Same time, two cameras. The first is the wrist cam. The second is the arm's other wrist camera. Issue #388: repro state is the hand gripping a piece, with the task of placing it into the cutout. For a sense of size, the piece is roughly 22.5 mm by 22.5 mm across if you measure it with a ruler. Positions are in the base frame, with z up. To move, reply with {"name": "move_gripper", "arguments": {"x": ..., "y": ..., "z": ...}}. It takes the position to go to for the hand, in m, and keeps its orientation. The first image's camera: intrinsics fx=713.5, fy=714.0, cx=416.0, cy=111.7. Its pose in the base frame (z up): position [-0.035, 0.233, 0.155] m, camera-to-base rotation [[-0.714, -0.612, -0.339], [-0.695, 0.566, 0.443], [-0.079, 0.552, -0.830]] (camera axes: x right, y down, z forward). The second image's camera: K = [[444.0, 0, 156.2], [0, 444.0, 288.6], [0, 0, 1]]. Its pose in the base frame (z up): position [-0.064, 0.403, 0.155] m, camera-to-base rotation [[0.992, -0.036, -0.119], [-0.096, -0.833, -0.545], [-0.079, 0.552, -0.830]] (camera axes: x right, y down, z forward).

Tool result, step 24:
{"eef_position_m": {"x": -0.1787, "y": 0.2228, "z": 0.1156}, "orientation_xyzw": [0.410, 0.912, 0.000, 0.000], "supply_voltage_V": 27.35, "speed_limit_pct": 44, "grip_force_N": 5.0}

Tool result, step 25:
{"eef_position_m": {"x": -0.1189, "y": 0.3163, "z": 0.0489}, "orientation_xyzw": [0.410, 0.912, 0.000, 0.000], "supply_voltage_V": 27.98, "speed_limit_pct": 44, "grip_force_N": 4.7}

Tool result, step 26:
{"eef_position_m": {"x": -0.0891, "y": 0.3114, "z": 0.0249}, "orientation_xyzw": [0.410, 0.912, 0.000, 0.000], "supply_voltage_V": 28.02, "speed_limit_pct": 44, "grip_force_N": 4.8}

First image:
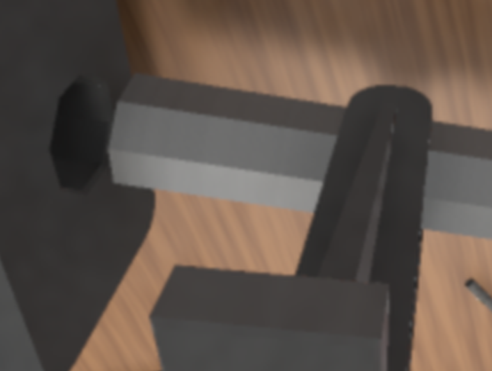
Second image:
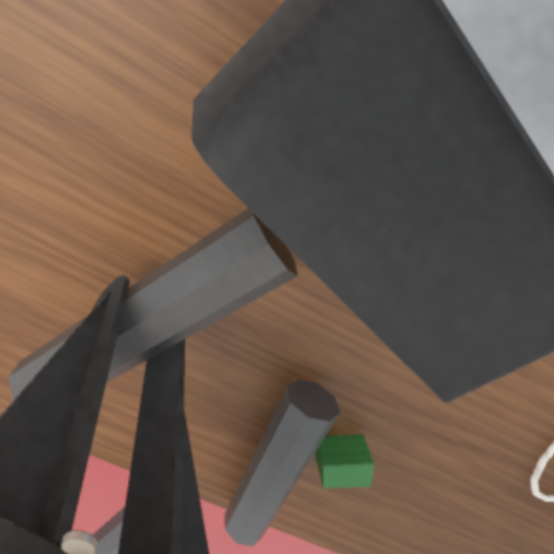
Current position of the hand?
{"x": -0.0891, "y": 0.3114, "z": 0.0249}
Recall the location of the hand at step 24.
{"x": -0.1787, "y": 0.2228, "z": 0.1156}
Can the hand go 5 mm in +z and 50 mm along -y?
{"name": "move_gripper", "arguments": {"x": -0.0891, "y": 0.2614, "z": 0.0299}}
